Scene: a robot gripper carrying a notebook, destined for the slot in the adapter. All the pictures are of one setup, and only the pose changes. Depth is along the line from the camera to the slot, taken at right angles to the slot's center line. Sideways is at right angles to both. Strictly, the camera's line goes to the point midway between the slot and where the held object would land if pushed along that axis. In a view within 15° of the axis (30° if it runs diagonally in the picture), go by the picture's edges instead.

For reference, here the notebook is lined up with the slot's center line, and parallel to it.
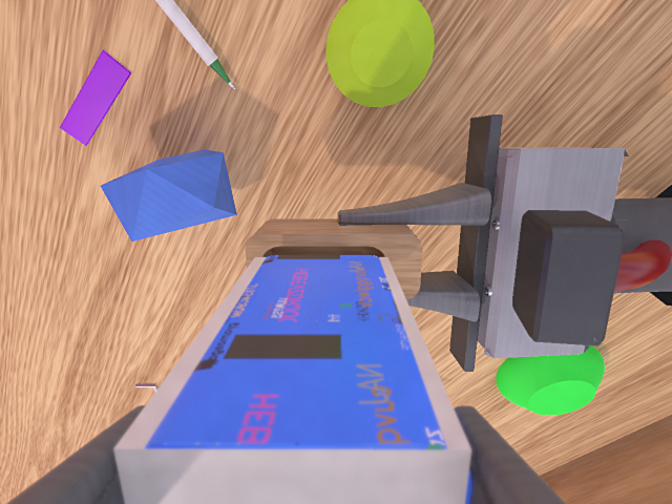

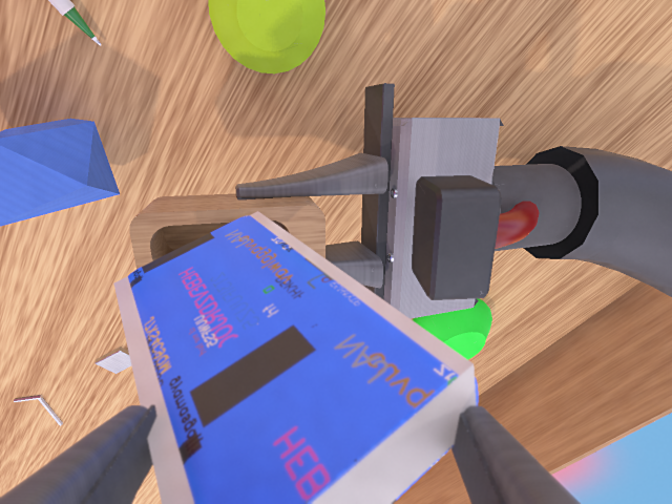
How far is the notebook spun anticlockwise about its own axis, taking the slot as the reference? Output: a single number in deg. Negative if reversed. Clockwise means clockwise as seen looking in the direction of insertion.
19

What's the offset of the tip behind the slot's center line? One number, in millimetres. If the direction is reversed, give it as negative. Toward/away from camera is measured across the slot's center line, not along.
2.1

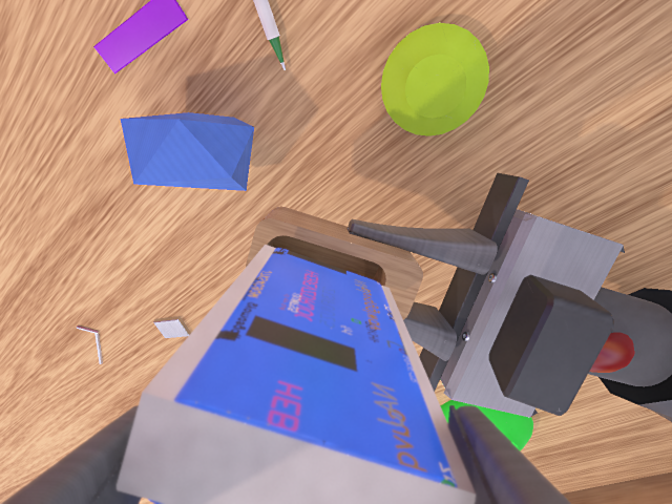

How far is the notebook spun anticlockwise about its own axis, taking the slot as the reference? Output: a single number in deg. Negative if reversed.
-3

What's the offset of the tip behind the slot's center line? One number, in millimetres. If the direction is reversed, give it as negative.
2.8

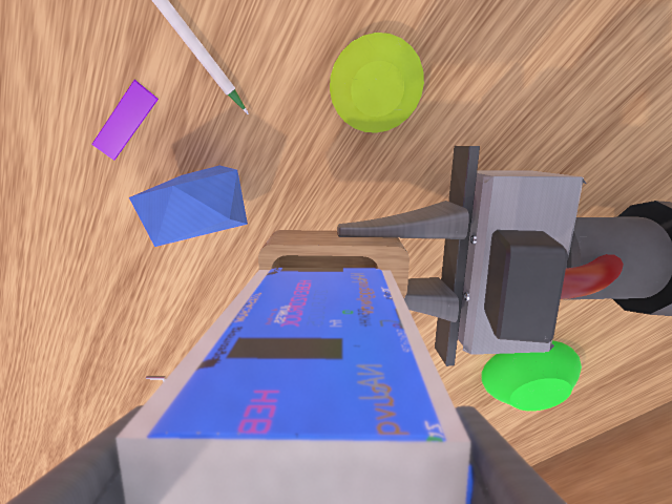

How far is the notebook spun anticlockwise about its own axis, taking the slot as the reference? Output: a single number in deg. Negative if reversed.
1

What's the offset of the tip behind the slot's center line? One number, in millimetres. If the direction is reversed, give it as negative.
-6.8

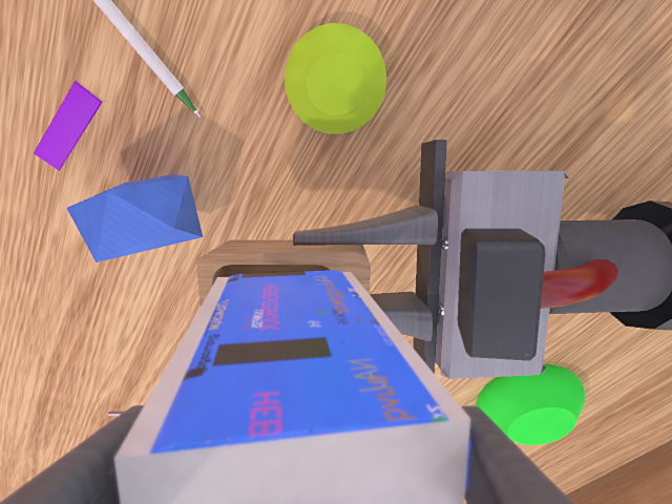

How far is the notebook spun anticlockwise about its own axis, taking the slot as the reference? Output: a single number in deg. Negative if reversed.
0

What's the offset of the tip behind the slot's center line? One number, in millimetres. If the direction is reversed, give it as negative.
-4.2

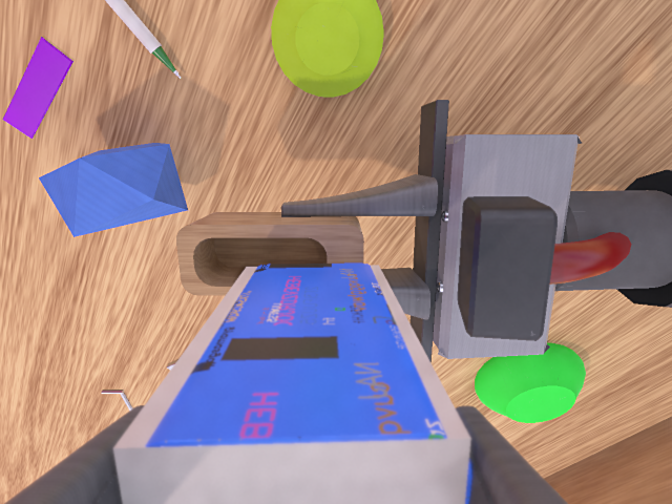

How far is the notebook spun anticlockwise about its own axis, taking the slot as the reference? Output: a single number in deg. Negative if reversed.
0

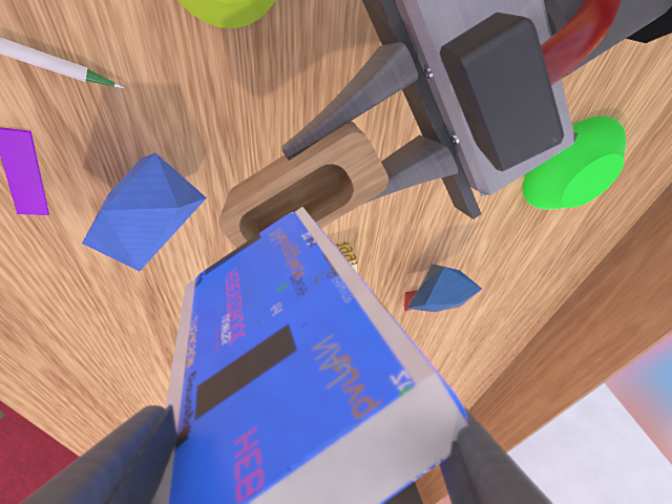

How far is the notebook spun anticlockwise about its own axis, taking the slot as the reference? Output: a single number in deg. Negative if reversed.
-1

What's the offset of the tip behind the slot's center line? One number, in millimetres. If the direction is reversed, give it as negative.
12.4

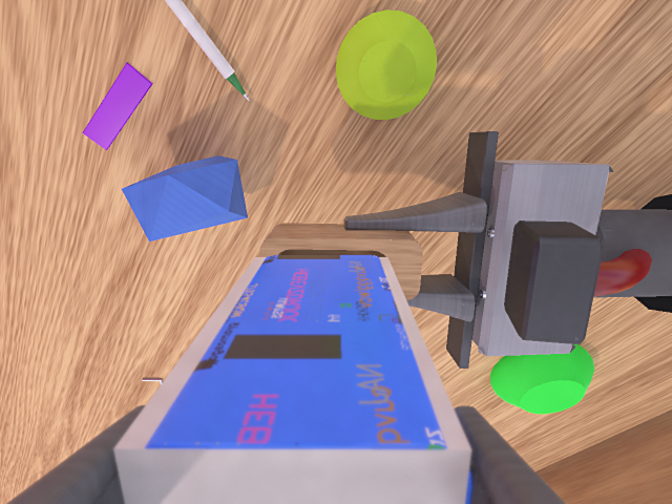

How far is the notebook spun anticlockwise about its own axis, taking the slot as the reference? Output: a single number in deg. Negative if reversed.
1

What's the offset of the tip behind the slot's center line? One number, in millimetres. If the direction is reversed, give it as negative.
-5.2
